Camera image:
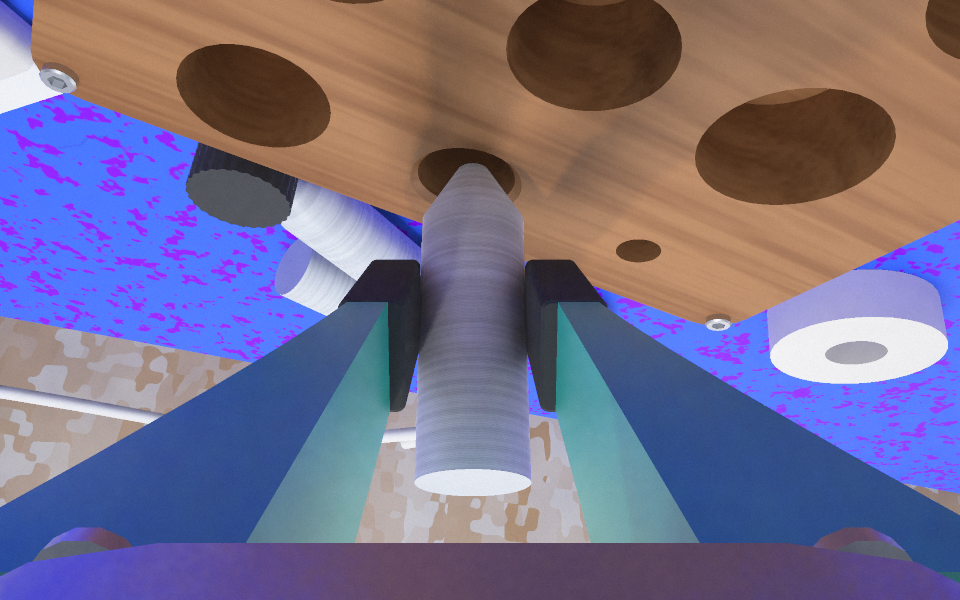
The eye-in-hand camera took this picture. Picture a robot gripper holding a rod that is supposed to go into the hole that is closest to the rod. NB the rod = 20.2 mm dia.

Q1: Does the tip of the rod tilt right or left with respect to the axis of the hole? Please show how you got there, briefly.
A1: Tip at (472, 172)
50 mm back along its center line: (472, 404)
If it were straight, that would be at (445, 400)
The difference has a component of 27.5 px right
At about 5.56 px/mm, that's 27.5 / 5.56 = 4.9 mm
Its back end leans asin(4.9 / 50) = 6° that way, so its tip points left
Answer: left
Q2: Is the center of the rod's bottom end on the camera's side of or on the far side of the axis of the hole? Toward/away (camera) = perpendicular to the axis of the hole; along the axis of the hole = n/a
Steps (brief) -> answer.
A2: Tip at (472, 172), hole at (465, 183)
Gap along the axis ≈ 0.5 mm
Pushed straight in, it lands at (473, 170)
Its miss has a component of 13.4 px towards the camera
Scale that way ≈ 2.8 px/mm
Offset = 13.4 / 2.8 = 4.8 mm
Answer: camera's side
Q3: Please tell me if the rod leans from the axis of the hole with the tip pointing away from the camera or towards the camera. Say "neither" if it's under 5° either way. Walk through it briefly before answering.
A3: If it were straight, the rod would be seen about 54° from end-on
It's seen about 56° from end-on
Its back end leans 56 - 54 = 2° away from the camera, so its tip points towards the camera
Answer: neither
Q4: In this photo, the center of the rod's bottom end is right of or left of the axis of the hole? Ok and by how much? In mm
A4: 1.2 mm right
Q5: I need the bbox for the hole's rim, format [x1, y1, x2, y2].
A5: [416, 152, 514, 210]
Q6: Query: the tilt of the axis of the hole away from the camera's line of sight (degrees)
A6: 55
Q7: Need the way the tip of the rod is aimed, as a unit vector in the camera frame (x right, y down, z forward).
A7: [0.00, -0.90, 0.43]
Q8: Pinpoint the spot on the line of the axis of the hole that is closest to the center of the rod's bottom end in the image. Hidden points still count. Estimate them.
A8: (465, 184)
